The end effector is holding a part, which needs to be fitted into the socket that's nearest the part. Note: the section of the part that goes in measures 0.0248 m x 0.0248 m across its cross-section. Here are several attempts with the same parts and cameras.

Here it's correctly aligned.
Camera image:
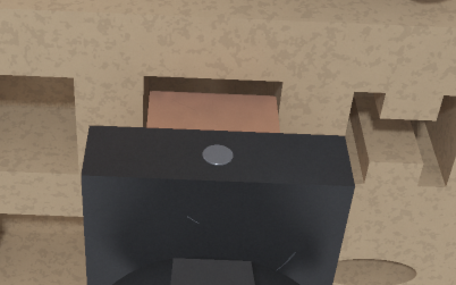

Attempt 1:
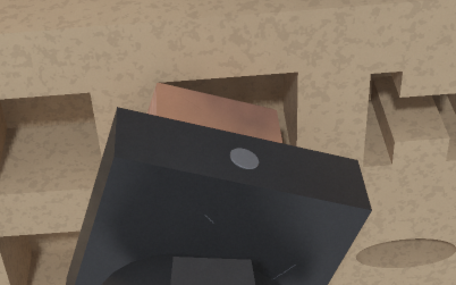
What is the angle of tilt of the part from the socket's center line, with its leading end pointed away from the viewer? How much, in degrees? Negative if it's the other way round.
0
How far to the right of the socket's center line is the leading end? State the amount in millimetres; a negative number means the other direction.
-6.7
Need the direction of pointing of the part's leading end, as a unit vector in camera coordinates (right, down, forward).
[-0.02, -0.65, 0.76]

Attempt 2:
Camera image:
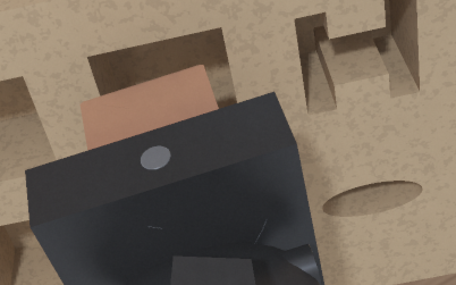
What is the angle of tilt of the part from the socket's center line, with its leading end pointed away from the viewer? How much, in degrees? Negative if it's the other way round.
-5
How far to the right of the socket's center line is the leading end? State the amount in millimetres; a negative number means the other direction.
-2.9
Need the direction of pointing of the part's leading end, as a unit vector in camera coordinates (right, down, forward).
[-0.19, -0.69, 0.69]

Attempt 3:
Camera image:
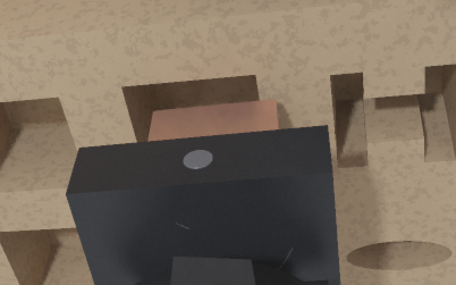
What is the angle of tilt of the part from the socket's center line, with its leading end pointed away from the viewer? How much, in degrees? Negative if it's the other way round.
4
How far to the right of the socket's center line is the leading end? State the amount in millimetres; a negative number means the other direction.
5.4
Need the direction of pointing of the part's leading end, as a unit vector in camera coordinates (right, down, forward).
[0.08, -0.62, 0.78]

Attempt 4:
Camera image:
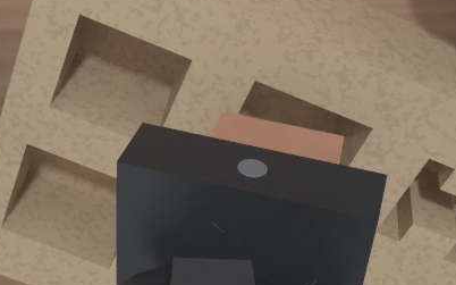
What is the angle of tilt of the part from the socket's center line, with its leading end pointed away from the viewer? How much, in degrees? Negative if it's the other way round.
3
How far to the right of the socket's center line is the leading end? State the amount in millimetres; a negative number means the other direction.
-1.9
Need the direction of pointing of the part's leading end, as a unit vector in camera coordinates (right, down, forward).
[0.30, -0.55, 0.78]

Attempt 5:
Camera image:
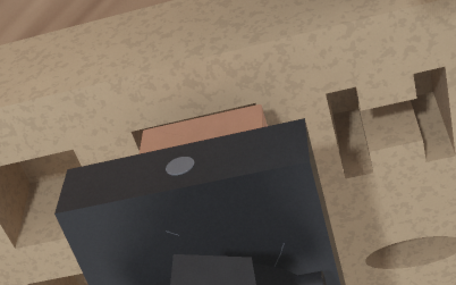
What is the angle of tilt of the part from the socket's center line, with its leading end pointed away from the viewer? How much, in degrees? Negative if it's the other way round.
5
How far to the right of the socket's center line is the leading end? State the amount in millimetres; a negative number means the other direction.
1.7
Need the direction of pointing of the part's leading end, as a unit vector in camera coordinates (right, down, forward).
[0.06, -0.58, 0.81]

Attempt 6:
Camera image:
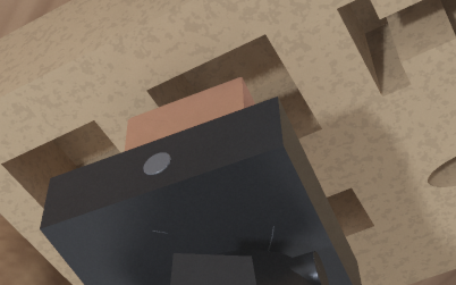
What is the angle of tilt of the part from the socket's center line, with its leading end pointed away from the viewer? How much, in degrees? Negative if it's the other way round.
1
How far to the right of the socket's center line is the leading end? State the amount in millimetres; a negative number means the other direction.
-5.8
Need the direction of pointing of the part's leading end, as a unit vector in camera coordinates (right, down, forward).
[0.02, -0.66, 0.75]

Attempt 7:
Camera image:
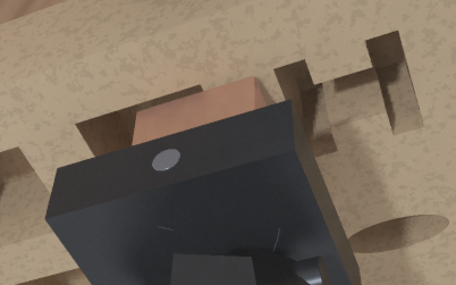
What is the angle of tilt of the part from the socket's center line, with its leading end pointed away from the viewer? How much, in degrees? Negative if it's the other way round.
-1
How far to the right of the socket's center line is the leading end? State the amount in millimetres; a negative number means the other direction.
11.1
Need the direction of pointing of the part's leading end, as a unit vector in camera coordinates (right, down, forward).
[0.05, -0.67, 0.74]
